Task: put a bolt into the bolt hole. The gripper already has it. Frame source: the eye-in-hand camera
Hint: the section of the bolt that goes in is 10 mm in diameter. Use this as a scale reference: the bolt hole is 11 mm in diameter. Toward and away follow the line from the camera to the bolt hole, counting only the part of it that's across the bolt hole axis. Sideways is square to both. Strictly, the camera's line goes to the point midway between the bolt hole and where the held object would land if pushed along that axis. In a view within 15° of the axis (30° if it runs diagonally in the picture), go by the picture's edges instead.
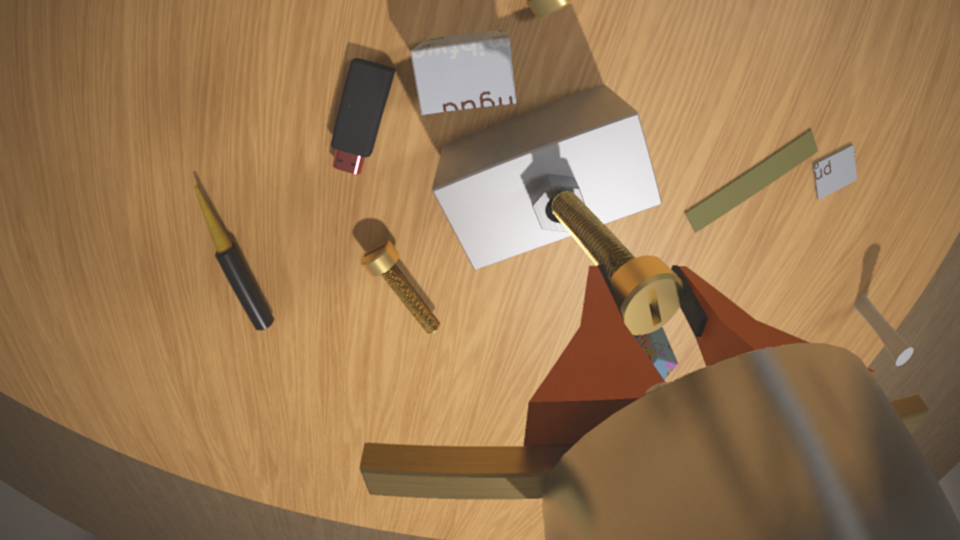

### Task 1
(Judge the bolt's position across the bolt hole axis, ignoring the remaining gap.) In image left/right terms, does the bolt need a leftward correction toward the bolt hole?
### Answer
Yes
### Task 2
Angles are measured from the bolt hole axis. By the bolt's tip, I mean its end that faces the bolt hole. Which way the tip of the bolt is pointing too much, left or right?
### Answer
It points too much to the left.
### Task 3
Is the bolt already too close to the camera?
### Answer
Yes
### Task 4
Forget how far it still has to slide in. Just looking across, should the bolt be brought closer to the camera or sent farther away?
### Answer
farther away
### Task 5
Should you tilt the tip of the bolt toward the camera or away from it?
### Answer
away
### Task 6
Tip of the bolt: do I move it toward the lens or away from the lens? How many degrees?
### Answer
Away from the lens, 6°
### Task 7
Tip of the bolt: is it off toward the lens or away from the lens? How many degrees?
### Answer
Toward the lens, 6°
